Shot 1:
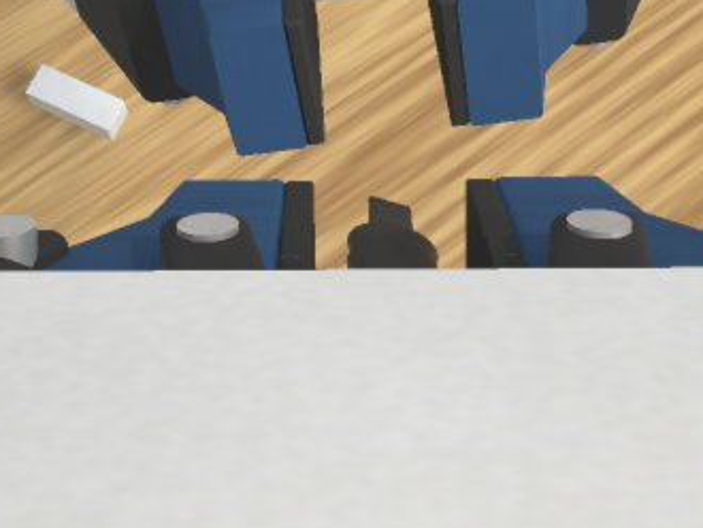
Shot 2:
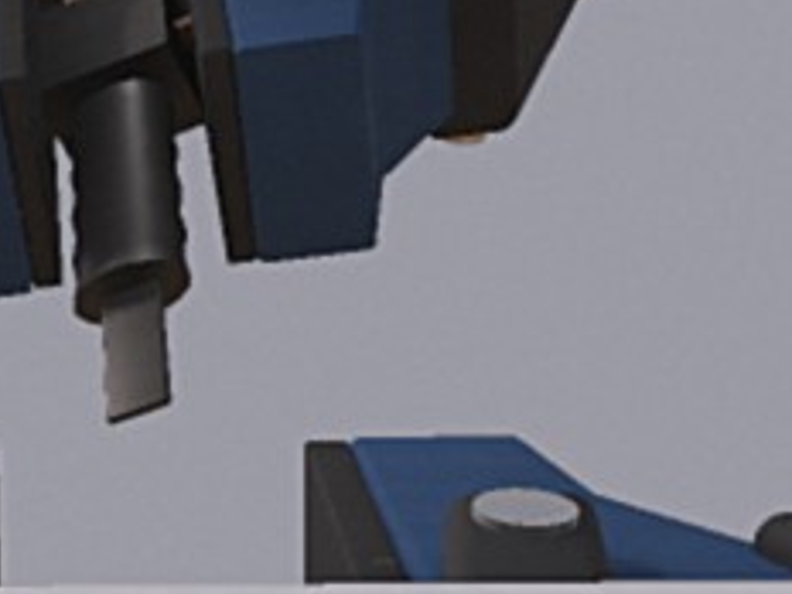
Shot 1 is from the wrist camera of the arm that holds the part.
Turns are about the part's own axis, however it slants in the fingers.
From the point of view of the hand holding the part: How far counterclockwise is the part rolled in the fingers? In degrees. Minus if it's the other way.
-16.8
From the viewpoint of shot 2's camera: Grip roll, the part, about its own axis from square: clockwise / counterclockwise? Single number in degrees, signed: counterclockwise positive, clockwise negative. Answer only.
16.8
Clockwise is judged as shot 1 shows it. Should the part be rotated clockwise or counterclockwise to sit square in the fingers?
Counterclockwise
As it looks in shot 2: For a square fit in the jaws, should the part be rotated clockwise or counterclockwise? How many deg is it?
Clockwise, 16.8°
